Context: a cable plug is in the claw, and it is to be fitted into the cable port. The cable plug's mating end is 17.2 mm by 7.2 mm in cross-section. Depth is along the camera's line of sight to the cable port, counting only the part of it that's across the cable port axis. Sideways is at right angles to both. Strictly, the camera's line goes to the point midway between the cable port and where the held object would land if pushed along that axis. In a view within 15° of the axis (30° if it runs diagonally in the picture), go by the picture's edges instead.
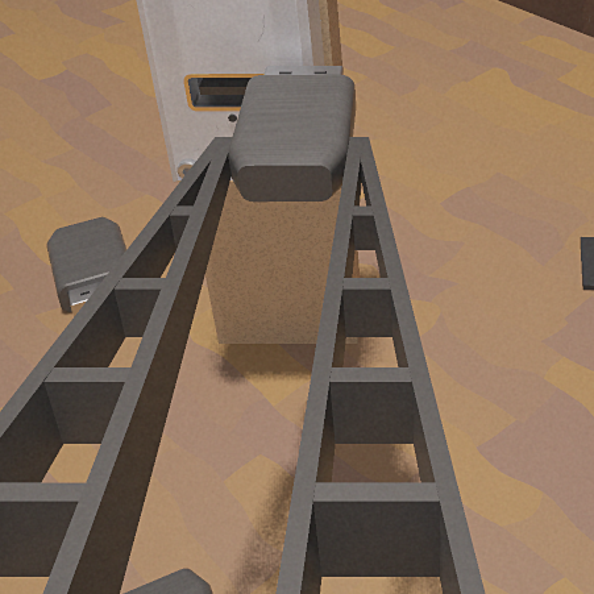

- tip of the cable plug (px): [305, 79]
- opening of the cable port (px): [228, 92]
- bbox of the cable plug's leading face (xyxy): [265, 64, 345, 93]
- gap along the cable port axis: 2 mm
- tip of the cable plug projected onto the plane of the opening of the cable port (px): [307, 73]
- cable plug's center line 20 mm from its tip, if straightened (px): [292, 127]
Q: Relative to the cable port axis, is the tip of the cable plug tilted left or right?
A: left
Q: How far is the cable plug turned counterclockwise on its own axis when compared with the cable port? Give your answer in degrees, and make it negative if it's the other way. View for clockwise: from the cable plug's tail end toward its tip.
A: -1
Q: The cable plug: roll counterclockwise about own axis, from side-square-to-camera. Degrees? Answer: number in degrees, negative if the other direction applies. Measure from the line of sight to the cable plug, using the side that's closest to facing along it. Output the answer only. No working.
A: +14
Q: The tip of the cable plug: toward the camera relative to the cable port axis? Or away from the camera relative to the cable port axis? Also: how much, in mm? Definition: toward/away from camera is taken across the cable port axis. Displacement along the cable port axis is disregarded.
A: toward, 11 mm
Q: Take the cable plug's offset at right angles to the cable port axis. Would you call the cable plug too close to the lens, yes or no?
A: Yes
